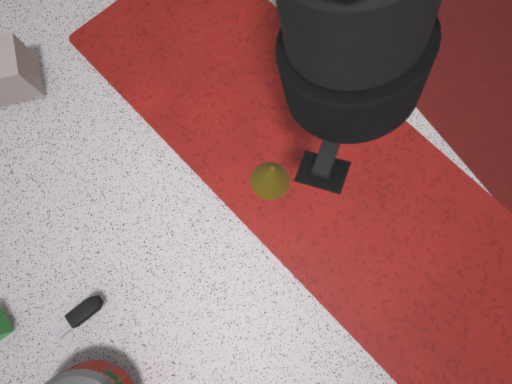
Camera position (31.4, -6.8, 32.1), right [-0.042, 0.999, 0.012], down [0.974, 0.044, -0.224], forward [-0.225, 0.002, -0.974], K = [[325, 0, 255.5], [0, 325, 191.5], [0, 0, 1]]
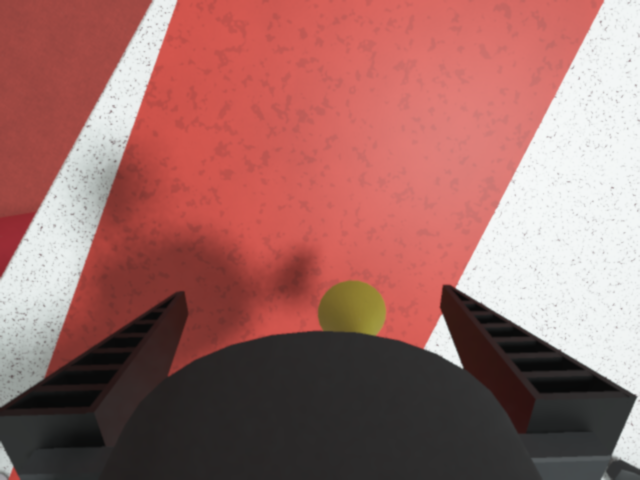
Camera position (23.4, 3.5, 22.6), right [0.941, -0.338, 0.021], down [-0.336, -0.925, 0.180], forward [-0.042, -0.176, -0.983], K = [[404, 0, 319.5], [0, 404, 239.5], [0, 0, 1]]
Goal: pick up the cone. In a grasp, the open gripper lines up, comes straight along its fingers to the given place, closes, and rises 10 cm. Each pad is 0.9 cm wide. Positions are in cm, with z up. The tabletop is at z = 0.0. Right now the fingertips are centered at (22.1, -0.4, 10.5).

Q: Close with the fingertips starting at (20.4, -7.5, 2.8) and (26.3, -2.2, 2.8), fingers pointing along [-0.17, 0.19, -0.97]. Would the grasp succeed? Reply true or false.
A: true
